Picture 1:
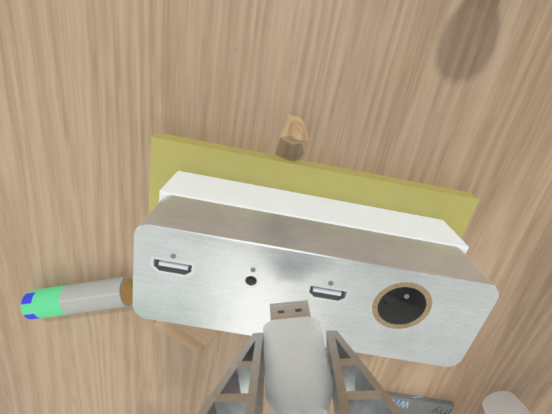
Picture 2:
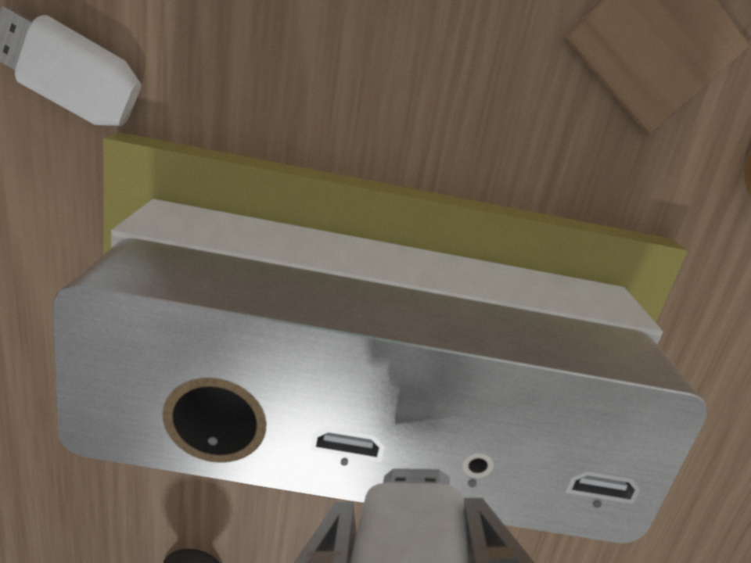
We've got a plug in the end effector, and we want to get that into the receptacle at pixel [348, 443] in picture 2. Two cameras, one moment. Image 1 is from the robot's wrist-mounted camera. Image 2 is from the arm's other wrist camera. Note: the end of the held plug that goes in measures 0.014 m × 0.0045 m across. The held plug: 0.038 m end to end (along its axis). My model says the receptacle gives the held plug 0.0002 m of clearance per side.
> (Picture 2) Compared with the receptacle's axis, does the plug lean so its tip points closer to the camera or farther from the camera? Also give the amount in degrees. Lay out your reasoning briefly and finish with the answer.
If it were straight, the plug would be seen about 43° from end-on
It's seen about 33° from end-on
Its back end leans 43 - 33 = 10° closer to the camera, so its tip points farther from the camera
Final answer: 10° farther
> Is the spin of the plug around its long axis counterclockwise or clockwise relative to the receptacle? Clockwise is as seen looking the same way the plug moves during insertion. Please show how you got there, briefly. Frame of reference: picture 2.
Across its tip, its midline runs from [384, 476] to [449, 478]
Matched to the receptacle, that would run from [384, 469] to [448, 485]
So it's rolled about 14° counterclockwise
Final answer: counterclockwise
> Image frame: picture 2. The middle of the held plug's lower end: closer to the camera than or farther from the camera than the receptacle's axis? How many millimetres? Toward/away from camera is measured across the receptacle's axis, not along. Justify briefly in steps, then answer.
Picture 2: tip at [416, 477], receptacle at [348, 443]
Picture 1: tip at [288, 305], receptacle at [327, 293]
Let g be the gap along the axis, d the offset away from picture 2's camera, and s the offset to the right in picture 2
s ≈ 15.3 mm
In picture 2 it looks 5.5 mm out along the axis: 0.64 g + 0.76 d - 0.07 s = 5.5
In picture 1 it looks 2.1 mm out along the axis: 0.64 g - 0.75 d - 0.17 s = 2.1
Solving: g = 8.8 mm, d = 1.2 mm
Final answer: 1.2 mm farther
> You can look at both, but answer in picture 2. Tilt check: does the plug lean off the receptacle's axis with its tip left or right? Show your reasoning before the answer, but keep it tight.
Tip at [416, 477]
20 mm back along its center line: [411, 540]
If it were straight, that would be at [421, 555]
The difference has a component of 10.6 px left
At about 5.51 px/mm, that's 10.6 / 5.51 = 1.9 mm
Its back end leans asin(1.9 / 20) = 5° that way, so its tip points right
Final answer: right
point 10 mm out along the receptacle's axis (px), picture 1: [330, 311]
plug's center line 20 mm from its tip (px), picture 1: [295, 356]
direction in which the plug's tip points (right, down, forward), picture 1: [-0.07, -0.56, 0.83]
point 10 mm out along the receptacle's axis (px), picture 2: [345, 475]
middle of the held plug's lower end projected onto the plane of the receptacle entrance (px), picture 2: [415, 449]
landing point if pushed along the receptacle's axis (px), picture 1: [288, 290]
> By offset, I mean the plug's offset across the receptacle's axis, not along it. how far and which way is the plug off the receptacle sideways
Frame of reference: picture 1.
15.0 mm left
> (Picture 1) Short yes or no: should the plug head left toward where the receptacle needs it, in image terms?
No
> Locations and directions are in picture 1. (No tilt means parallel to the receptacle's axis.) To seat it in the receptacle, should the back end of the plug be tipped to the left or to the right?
left
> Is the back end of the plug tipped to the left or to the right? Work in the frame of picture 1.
right
